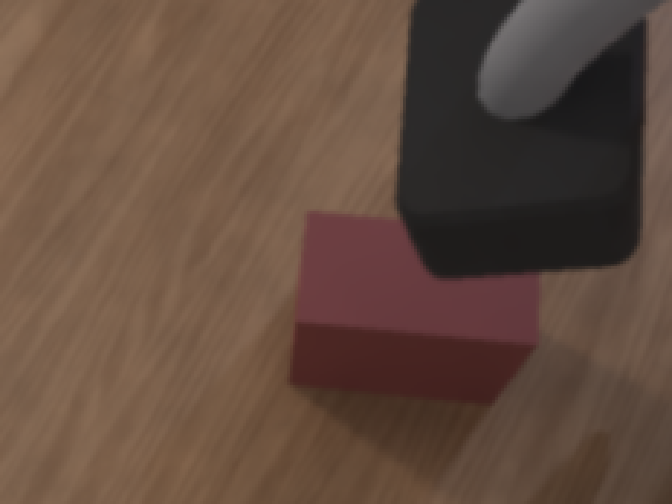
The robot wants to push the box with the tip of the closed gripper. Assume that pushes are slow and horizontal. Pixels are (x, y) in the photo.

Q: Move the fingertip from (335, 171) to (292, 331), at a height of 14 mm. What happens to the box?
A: It slides, and turns counterclockwise by about 40° (seen from above).

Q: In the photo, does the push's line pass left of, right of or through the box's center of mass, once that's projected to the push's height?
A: Left of it

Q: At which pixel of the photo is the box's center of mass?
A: (405, 314)
